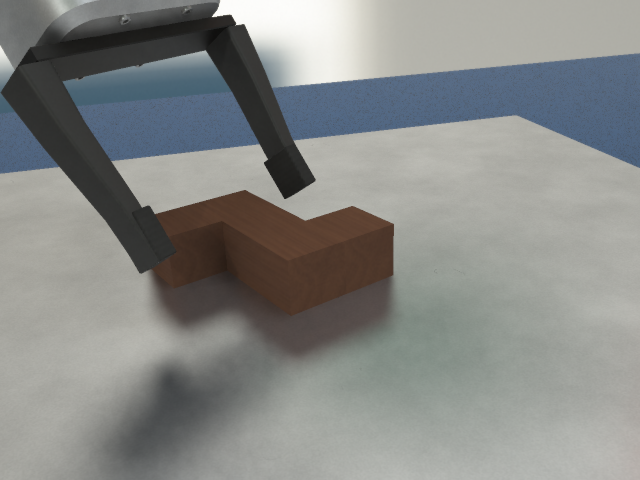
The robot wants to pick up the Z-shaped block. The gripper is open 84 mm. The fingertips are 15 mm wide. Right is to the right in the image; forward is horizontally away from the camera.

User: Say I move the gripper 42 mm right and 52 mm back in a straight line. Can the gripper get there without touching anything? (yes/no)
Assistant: no
